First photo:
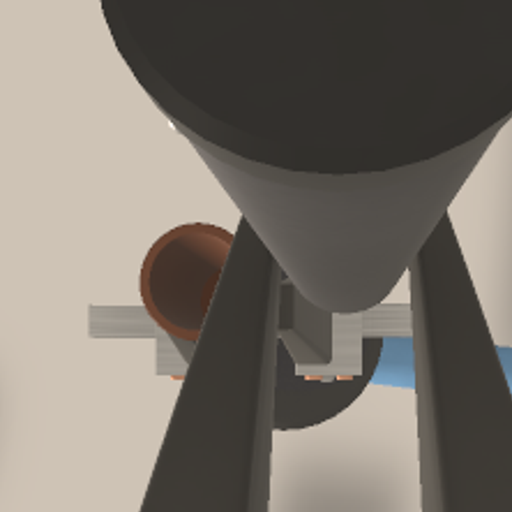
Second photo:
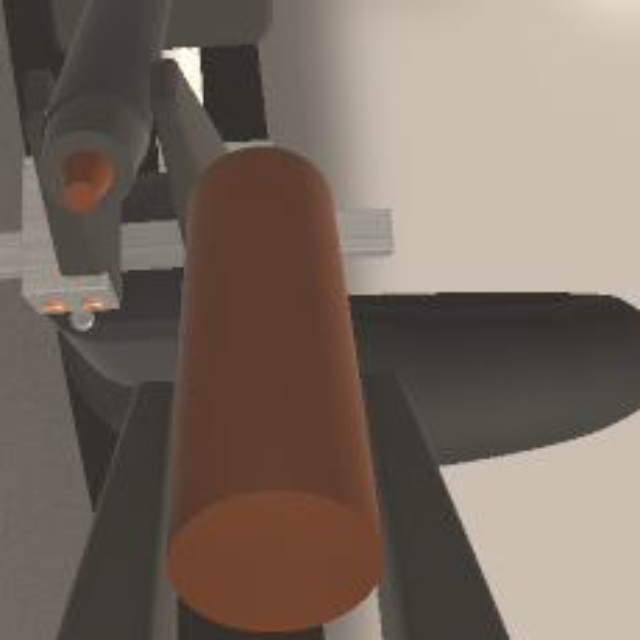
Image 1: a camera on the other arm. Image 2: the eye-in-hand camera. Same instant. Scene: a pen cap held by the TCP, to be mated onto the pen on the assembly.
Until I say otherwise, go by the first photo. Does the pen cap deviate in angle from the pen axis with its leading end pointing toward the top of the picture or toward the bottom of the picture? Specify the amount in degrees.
0.0 degrees

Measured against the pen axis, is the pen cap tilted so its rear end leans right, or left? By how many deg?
0.0 degrees

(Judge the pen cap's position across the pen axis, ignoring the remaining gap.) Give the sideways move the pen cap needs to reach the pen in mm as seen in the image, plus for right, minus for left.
+22.6 mm

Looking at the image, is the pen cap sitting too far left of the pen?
Yes

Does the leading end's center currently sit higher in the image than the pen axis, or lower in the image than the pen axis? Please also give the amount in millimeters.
Lower, 1.9 mm

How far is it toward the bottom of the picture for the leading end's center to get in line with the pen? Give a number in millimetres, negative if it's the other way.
-1.9
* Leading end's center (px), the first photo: x=196, y=281
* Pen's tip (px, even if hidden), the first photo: x=345, y=267
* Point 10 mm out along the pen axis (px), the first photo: x=345, y=273
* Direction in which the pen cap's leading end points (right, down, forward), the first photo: [0.00, -0.16, -0.99]
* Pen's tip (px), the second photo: x=80, y=196
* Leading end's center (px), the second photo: x=260, y=209
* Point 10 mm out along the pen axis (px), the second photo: x=70, y=238
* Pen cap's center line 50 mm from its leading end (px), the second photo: x=273, y=501
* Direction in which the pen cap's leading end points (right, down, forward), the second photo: [-0.04, -0.65, 0.76]
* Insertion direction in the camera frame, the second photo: [-0.04, -0.65, 0.76]
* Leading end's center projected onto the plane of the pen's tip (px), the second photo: x=260, y=198
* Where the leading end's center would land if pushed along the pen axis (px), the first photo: x=193, y=279
